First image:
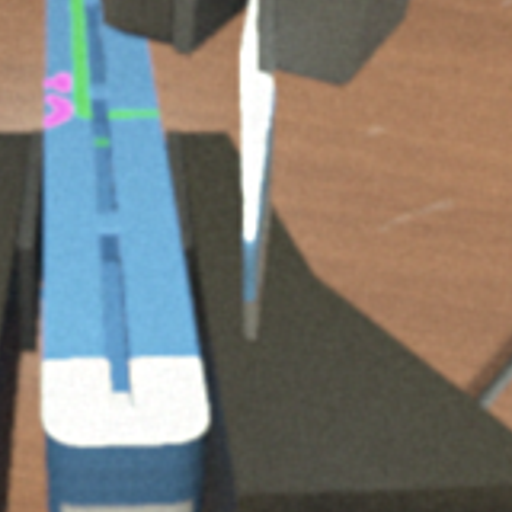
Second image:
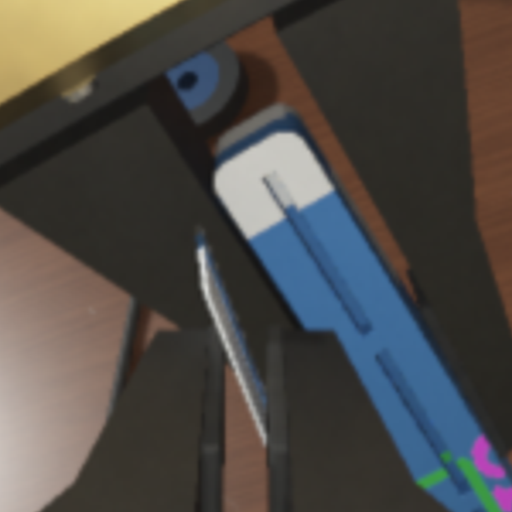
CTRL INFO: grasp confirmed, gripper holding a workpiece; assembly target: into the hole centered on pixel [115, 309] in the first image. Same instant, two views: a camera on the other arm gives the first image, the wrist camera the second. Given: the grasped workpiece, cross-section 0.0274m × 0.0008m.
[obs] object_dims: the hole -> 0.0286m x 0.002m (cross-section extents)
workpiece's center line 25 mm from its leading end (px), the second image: (244, 387)
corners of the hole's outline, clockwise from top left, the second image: (261, 179), (274, 172), (373, 331), (362, 337)
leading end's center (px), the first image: (261, 249)
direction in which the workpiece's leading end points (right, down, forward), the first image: [0.07, 0.86, 0.51]
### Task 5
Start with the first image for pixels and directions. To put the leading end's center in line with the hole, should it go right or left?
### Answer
left
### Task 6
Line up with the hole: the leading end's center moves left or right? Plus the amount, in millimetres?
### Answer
left, 13.5 mm
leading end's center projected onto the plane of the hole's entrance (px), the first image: (255, 319)
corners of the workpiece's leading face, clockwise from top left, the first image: (265, 176), (273, 177), (255, 336), (246, 336)
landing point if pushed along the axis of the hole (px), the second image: (232, 290)
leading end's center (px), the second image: (232, 312)
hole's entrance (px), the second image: (319, 257)
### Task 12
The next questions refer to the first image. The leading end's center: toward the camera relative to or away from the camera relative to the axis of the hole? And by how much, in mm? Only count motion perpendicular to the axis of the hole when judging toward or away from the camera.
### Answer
toward, 0.5 mm
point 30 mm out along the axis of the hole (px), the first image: (117, 21)
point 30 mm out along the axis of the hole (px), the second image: (332, 344)
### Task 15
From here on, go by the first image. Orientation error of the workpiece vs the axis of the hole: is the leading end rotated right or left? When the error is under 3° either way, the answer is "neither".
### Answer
right
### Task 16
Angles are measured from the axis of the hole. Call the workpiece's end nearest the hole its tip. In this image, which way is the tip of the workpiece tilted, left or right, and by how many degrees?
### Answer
Right, 4 degrees
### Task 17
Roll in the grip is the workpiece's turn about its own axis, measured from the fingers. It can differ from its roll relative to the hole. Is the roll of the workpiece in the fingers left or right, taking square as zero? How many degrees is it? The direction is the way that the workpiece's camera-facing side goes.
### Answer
right, 20°
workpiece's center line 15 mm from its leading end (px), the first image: (259, 104)
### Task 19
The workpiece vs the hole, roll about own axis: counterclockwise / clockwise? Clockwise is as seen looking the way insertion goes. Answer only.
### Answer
clockwise
